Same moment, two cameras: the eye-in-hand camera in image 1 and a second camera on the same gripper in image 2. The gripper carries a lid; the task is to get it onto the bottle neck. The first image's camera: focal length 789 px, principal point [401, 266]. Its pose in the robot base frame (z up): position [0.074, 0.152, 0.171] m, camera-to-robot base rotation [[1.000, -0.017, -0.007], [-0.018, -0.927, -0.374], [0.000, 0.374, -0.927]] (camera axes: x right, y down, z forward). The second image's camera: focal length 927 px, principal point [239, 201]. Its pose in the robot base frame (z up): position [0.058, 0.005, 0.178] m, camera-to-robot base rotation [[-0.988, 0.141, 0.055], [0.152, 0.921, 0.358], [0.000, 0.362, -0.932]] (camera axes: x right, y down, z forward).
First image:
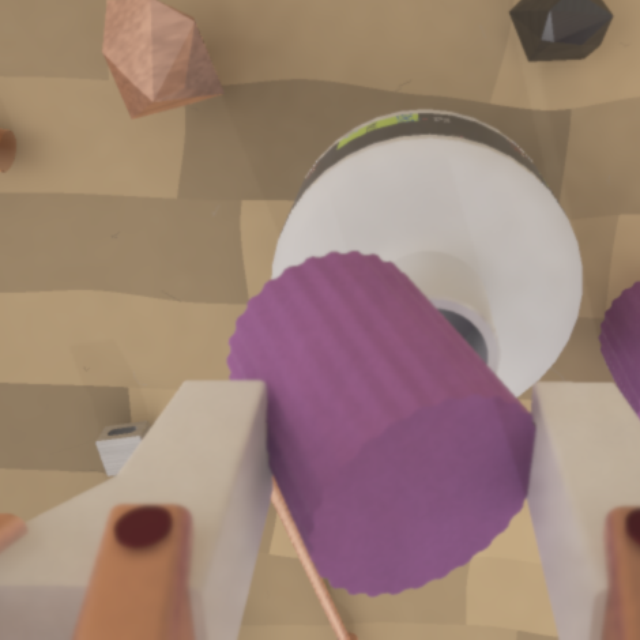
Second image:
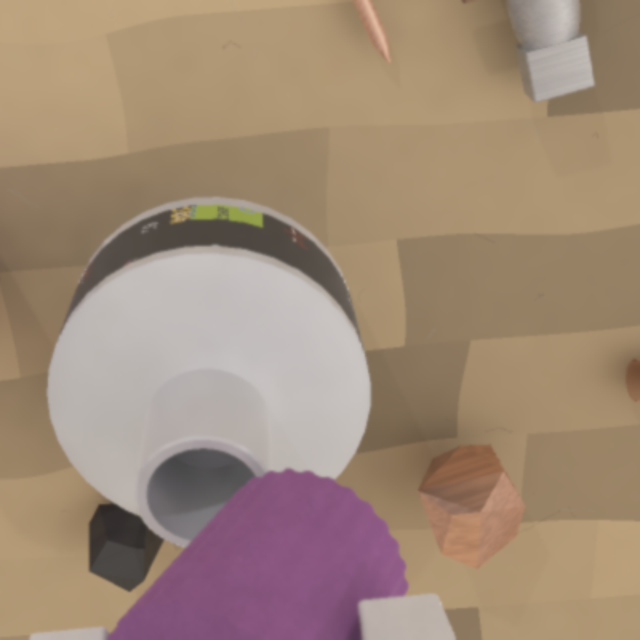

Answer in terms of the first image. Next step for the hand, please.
Tilt the lid's rear end 26 degrees left and 9 degrees closer to the camera, pivoting on its leading end. Shift the lid 0.015 m right and 0.006 m farther from the camera. Then guide it straight on.
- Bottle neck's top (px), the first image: [431, 359]
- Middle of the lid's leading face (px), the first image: [328, 340]
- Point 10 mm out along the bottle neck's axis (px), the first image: [434, 393]
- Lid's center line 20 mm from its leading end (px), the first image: [388, 433]
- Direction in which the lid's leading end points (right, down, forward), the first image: [-0.43, -0.48, 0.76]
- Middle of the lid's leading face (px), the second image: [311, 560]
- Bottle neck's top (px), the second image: [203, 496]
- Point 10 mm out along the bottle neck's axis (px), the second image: [201, 543]
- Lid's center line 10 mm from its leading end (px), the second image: [282, 602]
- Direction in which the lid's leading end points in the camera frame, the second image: [0.45, -0.23, 0.86]
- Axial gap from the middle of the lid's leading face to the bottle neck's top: 0.008 m
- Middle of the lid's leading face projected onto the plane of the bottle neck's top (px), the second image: [307, 523]
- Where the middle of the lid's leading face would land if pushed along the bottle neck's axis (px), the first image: [332, 316]
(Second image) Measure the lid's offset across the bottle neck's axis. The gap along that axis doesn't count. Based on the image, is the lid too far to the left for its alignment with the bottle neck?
No
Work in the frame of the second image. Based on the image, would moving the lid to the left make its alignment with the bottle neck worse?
No
